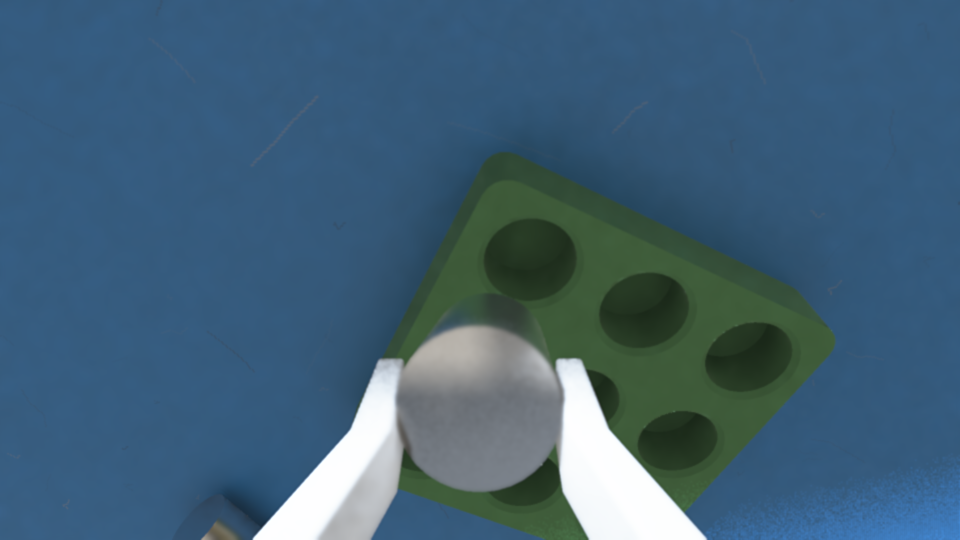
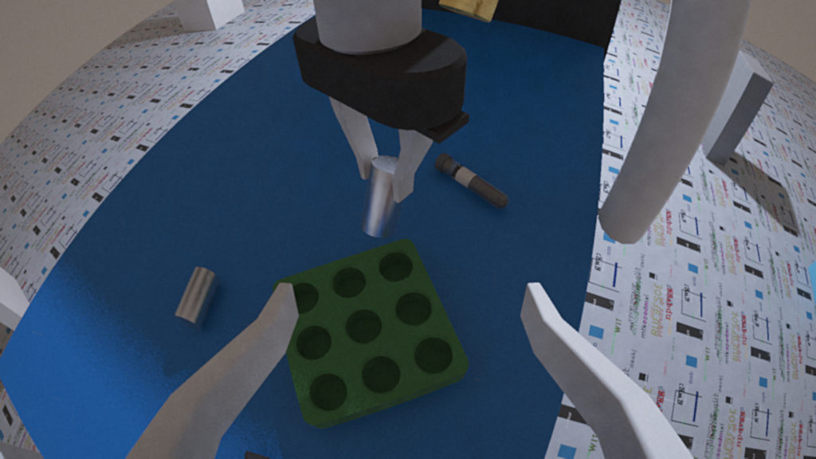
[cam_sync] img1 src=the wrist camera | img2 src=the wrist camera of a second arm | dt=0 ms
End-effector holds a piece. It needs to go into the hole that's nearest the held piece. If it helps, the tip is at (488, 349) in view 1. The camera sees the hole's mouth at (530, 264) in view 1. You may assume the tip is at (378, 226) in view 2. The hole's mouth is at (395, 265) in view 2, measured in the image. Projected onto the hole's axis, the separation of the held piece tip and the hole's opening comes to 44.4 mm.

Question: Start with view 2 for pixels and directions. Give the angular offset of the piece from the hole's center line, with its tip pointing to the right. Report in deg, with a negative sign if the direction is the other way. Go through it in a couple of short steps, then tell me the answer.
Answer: Tip at (378, 226)
50 mm back along its center line: (390, 168)
If it were straight, that would be at (370, 182)
The difference has a component of 21.8 px to the right
At about 1.45 px/mm, that's 21.8 / 1.45 = 15.0 mm
Its rear end leans asin(15.0 / 50) = 17° that way, so its tip points to the left
Final answer: -17
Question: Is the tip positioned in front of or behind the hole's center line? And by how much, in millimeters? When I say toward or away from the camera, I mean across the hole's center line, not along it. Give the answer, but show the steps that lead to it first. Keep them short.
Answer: View 2: tip at (378, 226), hole at (395, 265)
View 1: tip at (488, 349), hole at (530, 264)
Let g be the gap along the axis, d the offset away from view 2's camera, and s the offset to the right in view 2
s ≈ -9.2 mm
In view 2 it looks 31.4 mm out along the axis: 0.51 g + 0.86 d + 0.02 s = 31.4
In view 1 it looks 19.9 mm out along the axis: 0.48 g - 0.65 d - 0.6 s = 19.9
Solving: g = 44.2 mm, d = 10.5 mm
Final answer: 10.5 mm behind
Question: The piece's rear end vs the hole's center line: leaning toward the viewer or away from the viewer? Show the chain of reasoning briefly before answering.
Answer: If it were straight, the piece would be seen about 37° from end-on
It's seen about 56° from end-on
Its rear end leans 56 - 37 = 19° away from the viewer, so its tip points toward the viewer
Final answer: away
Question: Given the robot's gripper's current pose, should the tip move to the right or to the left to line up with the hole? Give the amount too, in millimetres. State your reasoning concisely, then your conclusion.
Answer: Tip at (378, 226), hole at (395, 265)
Gap along the axis ≈ 44.4 mm
Pushed straight in, it lands at (383, 256)
Its miss has a component of 10.6 px to the left
Scale that way ≈ 1.16 px/mm
Offset = 10.6 / 1.16 = 9.1 mm
Final answer: 9.1 mm right
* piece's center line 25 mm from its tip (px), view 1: (484, 372)
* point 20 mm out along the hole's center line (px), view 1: (535, 296)
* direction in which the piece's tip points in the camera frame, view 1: [0.05, -0.07, 1.00]
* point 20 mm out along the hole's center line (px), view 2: (393, 252)
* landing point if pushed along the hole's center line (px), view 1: (486, 266)
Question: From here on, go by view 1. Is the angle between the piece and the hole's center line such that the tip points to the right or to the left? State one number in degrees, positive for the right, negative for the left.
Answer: 0
